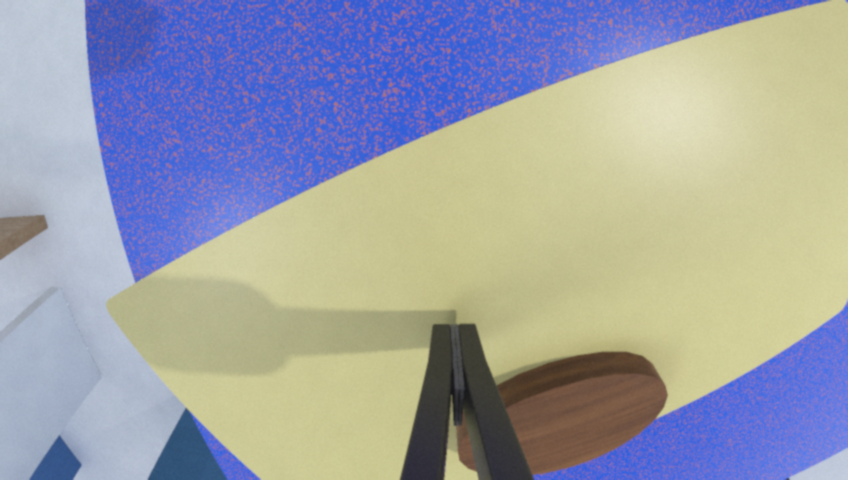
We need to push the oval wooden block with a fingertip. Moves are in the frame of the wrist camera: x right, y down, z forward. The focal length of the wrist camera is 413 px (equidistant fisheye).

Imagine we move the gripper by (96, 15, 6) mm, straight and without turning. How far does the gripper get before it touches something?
About 59 mm

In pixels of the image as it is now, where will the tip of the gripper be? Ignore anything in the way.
(634, 357)
